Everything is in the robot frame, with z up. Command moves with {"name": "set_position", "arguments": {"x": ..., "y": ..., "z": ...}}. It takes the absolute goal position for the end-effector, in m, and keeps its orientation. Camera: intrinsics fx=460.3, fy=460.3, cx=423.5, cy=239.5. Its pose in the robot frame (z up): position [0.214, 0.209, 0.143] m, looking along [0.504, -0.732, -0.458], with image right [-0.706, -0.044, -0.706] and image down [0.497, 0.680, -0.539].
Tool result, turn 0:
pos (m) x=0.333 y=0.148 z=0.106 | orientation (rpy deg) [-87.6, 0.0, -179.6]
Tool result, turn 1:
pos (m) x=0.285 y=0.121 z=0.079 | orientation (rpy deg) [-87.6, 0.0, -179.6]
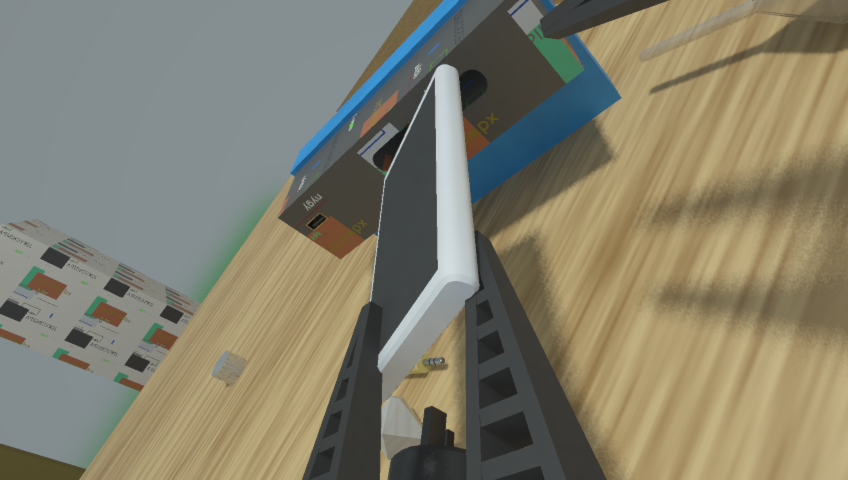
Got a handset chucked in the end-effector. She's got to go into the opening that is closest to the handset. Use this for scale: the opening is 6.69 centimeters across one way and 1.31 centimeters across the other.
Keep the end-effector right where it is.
{"name": "set_position", "arguments": {"x": 0.285, "y": 0.121, "z": 0.079}}
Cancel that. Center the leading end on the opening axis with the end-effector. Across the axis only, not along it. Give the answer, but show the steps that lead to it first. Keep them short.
Now at x=0.285 y=0.121 z=0.079
Move by x=0.001 y=0.000 z=-0.005
x: 0.285 + 0.001 = 0.286
y: 0.121 + 0.000 = 0.121
z: 0.079 - 0.005 = 0.074
Answer: {"name": "set_position", "arguments": {"x": 0.286, "y": 0.121, "z": 0.074}}
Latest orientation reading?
[-87.6, 0.0, -179.6]
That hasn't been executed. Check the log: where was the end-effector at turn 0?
x=0.333 y=0.148 z=0.106
